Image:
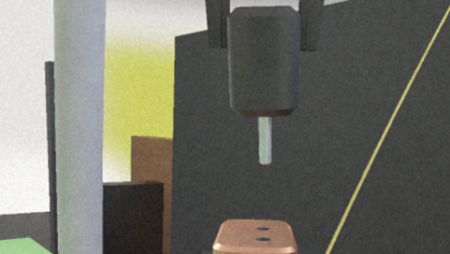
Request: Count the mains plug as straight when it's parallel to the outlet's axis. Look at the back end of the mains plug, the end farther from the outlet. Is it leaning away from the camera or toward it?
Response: Toward it

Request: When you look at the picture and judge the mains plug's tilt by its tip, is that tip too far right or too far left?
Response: The tip is too far right.
